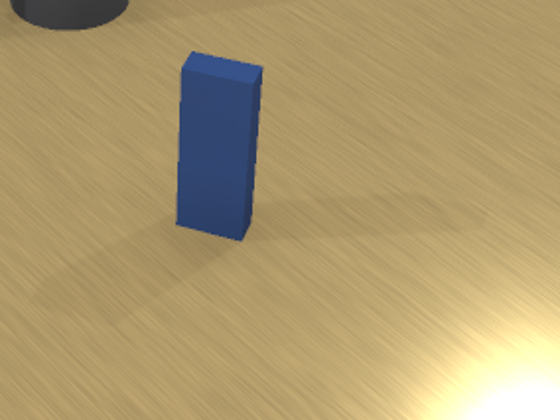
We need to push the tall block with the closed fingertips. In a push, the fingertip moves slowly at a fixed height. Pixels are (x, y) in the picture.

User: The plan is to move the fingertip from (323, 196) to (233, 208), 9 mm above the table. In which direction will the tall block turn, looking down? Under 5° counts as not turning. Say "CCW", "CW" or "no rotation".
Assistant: CW
